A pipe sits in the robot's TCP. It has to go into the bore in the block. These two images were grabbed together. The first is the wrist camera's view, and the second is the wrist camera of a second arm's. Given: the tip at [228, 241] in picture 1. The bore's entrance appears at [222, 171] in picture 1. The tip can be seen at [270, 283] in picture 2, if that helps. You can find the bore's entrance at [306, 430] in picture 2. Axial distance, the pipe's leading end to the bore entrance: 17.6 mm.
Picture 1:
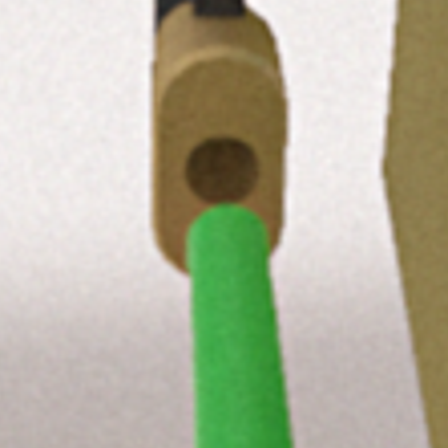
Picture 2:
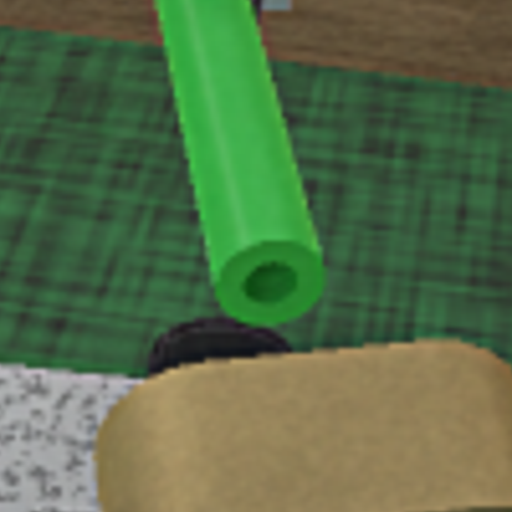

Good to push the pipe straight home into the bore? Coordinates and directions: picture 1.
Yes. It's lined up and straight, so guide it straight in.
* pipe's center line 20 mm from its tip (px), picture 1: [235, 336]
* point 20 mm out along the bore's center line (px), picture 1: [229, 251]
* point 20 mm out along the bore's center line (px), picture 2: [266, 265]
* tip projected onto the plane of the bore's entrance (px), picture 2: [306, 430]
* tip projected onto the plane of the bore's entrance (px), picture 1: [222, 171]
